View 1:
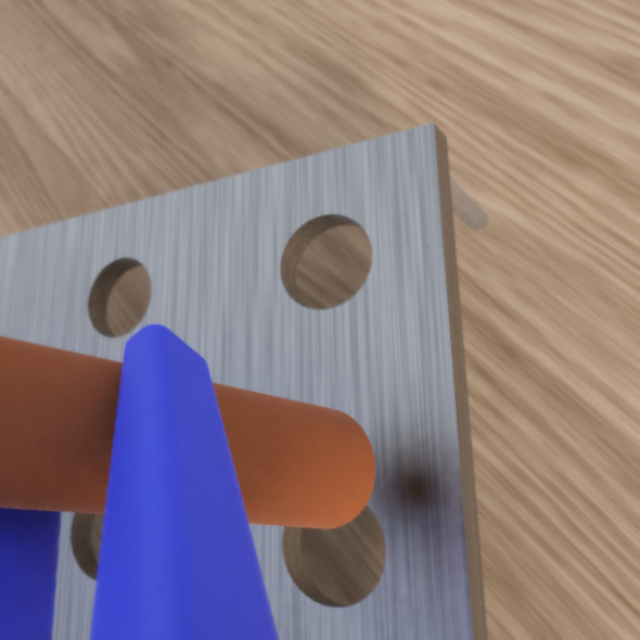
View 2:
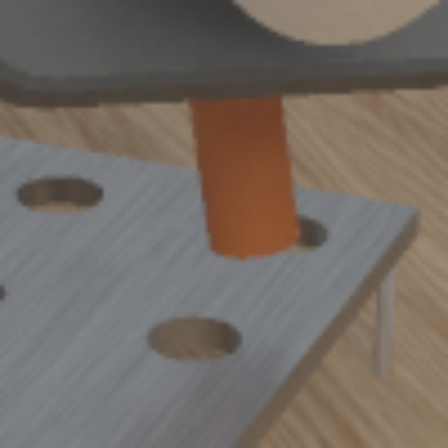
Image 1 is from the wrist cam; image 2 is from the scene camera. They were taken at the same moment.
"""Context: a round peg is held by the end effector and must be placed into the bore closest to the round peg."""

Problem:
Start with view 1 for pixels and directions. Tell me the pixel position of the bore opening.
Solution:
[331, 546]
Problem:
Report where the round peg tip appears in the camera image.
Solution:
[323, 466]
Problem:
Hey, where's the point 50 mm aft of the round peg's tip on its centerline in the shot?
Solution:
[101, 435]
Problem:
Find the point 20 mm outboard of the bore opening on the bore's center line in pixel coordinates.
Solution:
[279, 542]
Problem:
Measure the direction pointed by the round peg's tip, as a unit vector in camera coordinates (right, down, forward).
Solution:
[0.75, 0.25, 0.61]
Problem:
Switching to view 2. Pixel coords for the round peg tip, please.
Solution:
[254, 239]
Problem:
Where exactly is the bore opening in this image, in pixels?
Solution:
[194, 338]
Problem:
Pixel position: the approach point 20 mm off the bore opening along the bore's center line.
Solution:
[195, 257]
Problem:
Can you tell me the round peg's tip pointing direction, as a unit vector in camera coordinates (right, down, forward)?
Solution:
[0.17, 0.87, 0.46]
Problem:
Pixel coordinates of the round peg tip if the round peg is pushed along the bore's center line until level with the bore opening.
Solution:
[251, 321]
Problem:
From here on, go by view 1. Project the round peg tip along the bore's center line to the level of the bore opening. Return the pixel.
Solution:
[372, 477]
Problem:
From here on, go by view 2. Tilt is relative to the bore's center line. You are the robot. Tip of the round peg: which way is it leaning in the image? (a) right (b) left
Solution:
a
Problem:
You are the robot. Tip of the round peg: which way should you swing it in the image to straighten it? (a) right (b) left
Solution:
b
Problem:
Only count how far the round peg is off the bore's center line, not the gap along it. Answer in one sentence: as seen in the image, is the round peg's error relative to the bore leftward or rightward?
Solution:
Its error is rightward.
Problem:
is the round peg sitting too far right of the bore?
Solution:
yes
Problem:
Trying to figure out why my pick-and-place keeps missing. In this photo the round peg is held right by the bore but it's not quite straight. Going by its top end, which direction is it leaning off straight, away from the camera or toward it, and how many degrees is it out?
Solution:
Away from the camera, 2°
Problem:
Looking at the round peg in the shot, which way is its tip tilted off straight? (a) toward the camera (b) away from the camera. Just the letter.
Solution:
a
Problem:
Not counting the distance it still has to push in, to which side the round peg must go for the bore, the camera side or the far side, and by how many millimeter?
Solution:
To the camera side, 8.9 mm.
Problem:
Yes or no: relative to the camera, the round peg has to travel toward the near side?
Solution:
Yes
